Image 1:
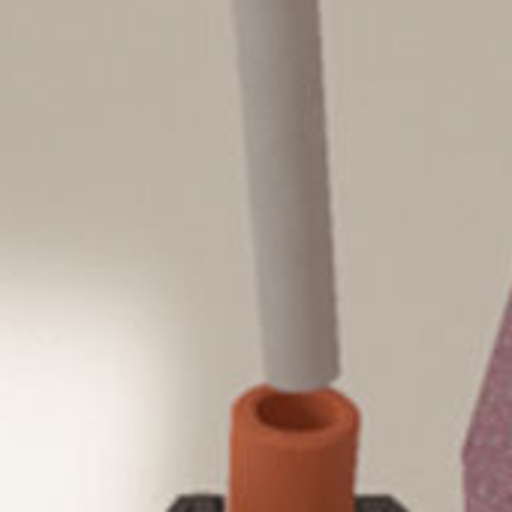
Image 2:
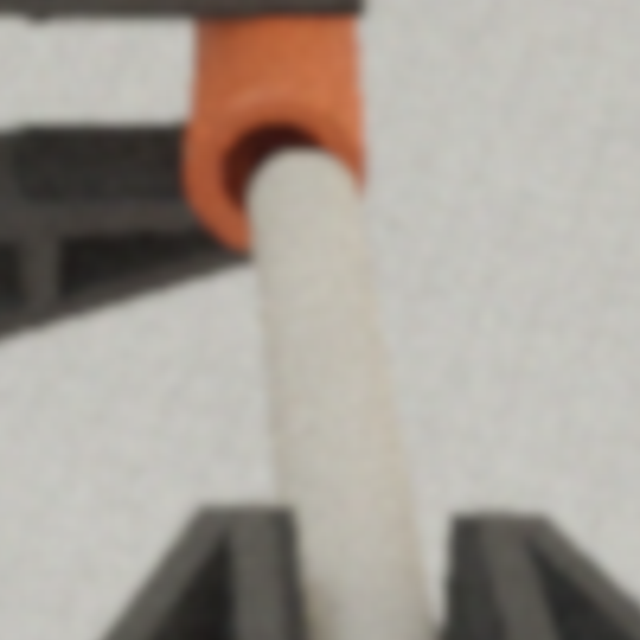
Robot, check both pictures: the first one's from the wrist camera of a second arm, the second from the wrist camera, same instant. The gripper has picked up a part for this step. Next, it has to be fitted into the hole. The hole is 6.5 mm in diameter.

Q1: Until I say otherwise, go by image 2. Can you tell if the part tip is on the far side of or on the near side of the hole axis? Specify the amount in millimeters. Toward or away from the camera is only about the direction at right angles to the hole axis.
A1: Far side, 0.6 mm
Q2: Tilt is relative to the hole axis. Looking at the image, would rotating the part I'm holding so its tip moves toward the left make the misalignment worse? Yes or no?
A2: Yes
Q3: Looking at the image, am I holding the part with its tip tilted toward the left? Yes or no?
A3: Yes
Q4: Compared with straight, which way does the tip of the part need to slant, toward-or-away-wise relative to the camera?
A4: Toward the camera
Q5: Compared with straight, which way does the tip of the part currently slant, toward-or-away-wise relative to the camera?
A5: Away from the camera
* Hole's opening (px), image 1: [296, 409]
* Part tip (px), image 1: [302, 373]
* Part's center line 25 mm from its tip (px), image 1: [279, 55]
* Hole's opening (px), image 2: [277, 176]
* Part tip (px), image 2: [304, 203]
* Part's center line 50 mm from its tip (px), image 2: [357, 596]
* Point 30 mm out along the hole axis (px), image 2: [278, 442]
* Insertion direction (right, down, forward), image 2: [-0.03, -0.50, 0.87]
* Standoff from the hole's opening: 2.4 mm
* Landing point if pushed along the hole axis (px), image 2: [303, 185]
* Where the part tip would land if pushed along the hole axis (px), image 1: [301, 399]
